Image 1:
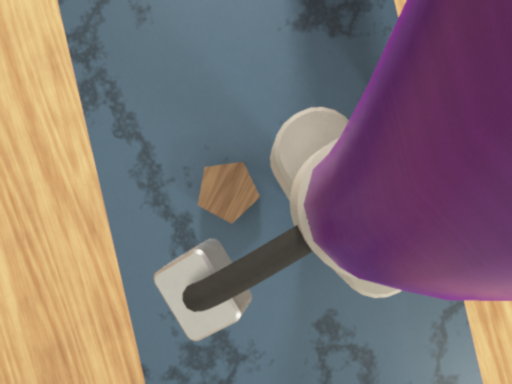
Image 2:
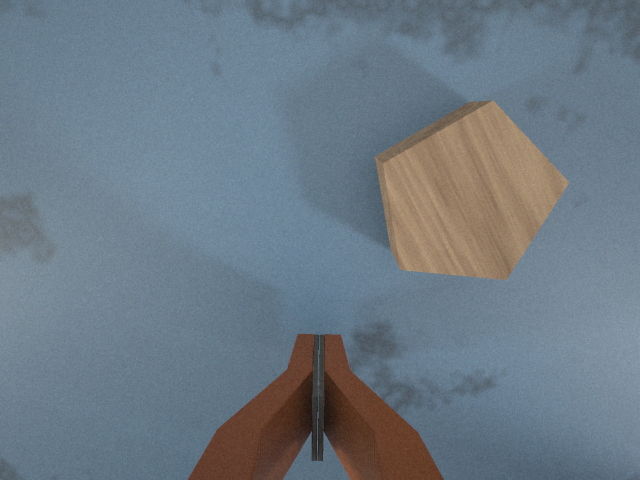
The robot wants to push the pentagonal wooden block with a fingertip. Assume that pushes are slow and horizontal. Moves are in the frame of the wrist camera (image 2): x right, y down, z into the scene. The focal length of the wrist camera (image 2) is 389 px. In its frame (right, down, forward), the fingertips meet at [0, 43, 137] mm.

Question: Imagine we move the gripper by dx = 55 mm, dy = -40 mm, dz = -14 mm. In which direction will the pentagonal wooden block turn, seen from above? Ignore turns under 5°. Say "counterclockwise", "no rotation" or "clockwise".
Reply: counterclockwise
